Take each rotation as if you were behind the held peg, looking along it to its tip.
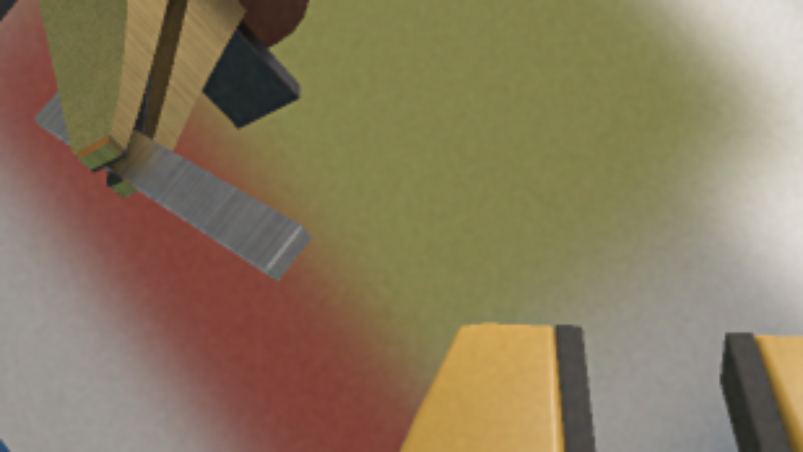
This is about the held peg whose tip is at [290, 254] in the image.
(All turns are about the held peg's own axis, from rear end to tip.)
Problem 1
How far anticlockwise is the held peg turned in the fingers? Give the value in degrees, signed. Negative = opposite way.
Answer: 0
